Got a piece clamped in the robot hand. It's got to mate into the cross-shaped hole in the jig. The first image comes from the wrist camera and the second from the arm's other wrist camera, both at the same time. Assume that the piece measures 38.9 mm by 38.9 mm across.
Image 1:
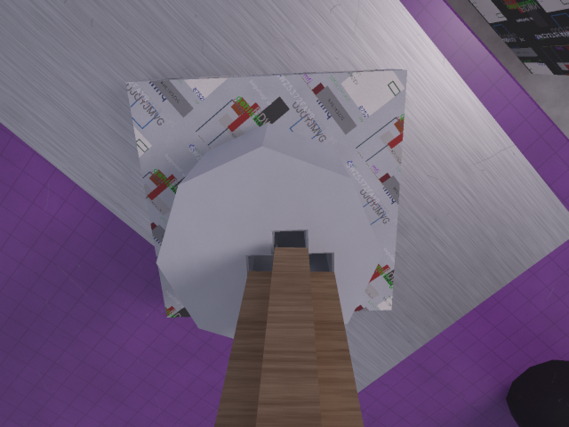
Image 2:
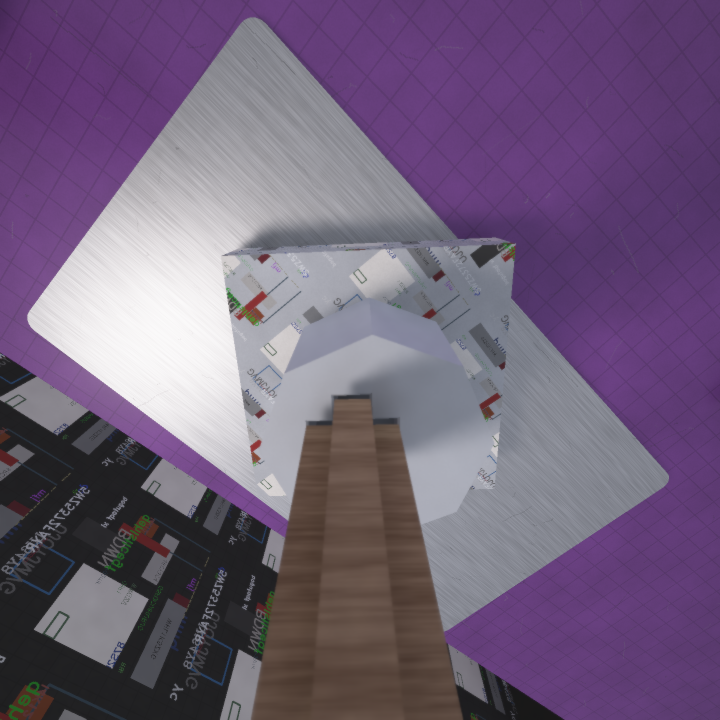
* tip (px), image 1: (291, 285)
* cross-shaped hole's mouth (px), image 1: (290, 270)
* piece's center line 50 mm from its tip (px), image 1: (290, 363)
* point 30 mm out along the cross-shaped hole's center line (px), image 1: (291, 306)
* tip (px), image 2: (352, 440)
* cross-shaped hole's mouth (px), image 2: (353, 435)
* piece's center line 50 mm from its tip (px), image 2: (353, 524)
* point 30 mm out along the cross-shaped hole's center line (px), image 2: (352, 477)
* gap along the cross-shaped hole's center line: 8.8 mm
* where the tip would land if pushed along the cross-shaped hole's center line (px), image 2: (353, 429)
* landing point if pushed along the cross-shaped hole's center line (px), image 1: (290, 276)

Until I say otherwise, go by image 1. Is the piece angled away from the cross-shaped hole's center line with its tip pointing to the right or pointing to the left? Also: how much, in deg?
right, 1 degree

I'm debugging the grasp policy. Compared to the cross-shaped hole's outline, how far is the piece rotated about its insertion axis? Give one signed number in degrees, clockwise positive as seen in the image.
2°

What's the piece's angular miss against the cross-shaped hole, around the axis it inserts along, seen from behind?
2 degrees clockwise

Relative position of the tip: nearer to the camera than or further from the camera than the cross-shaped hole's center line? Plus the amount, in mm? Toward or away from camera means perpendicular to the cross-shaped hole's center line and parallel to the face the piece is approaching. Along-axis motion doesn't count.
further, 3.2 mm

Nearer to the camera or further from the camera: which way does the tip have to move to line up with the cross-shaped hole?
nearer

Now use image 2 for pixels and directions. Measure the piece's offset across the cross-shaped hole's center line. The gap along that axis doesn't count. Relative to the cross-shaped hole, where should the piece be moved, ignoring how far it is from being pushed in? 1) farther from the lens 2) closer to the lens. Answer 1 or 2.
1

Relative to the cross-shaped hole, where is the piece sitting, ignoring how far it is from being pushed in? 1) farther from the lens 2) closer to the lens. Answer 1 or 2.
2
